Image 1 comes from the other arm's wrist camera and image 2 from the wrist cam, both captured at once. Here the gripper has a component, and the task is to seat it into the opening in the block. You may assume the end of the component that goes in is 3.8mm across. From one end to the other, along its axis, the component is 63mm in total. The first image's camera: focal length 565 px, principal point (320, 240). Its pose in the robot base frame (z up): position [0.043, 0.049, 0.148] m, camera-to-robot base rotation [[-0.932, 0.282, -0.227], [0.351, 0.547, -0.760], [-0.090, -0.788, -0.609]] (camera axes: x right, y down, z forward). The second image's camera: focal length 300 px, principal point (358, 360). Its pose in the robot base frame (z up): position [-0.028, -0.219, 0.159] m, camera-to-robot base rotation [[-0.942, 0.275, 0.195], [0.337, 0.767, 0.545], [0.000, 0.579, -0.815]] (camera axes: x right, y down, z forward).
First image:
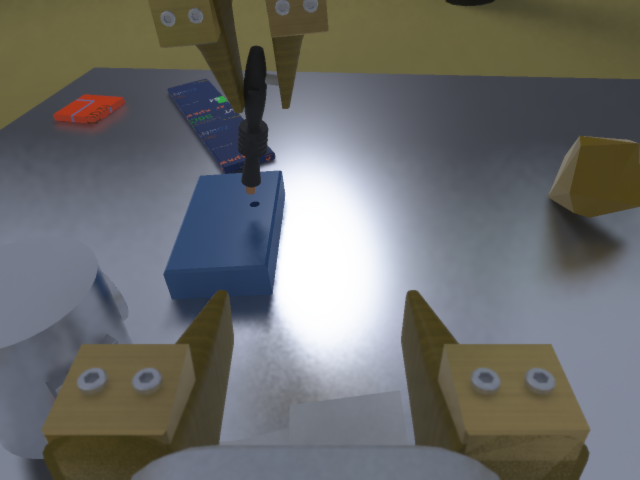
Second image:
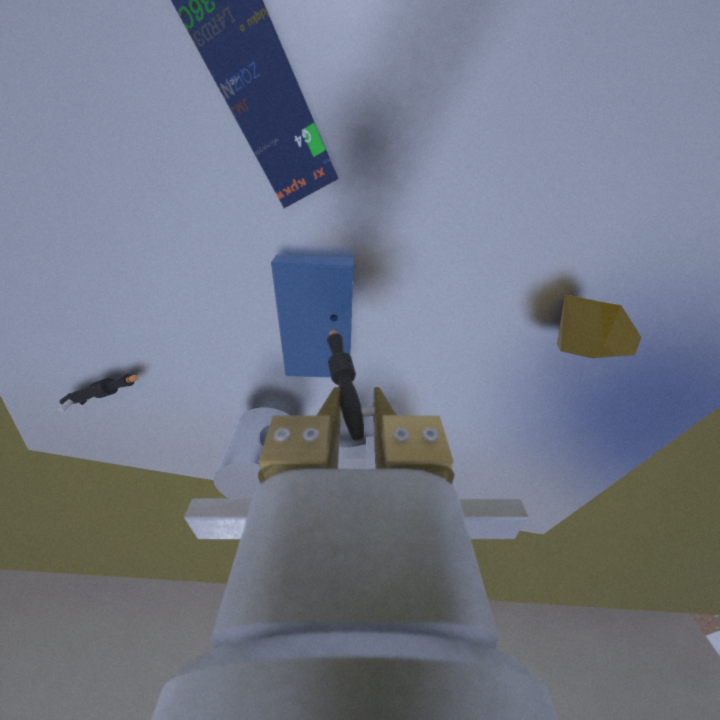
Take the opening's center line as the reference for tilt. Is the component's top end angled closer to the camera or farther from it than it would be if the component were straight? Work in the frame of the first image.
It's angled closer to the camera.
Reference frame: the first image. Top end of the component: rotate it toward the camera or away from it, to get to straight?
Away
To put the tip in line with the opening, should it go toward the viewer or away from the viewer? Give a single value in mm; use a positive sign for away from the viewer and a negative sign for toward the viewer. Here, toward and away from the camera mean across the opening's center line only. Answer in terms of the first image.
4
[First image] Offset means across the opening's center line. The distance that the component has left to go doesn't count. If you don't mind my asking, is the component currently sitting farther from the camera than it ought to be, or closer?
closer
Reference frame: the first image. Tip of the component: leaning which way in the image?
Left
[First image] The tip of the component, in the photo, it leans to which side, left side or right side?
left
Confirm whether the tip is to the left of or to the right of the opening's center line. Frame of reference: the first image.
left
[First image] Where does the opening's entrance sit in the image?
(254, 204)
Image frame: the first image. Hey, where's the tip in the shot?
(250, 191)
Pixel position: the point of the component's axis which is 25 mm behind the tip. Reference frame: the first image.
(252, 142)
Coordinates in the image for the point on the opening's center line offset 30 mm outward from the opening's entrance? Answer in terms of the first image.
(242, 141)
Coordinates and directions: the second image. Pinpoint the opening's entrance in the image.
(333, 318)
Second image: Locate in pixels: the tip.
(333, 332)
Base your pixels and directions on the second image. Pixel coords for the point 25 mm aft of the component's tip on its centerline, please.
(341, 365)
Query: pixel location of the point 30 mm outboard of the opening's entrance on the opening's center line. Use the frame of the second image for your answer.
(329, 348)
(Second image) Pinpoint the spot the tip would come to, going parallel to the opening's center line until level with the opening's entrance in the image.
(334, 324)
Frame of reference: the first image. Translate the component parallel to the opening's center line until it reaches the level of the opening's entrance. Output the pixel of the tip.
(254, 209)
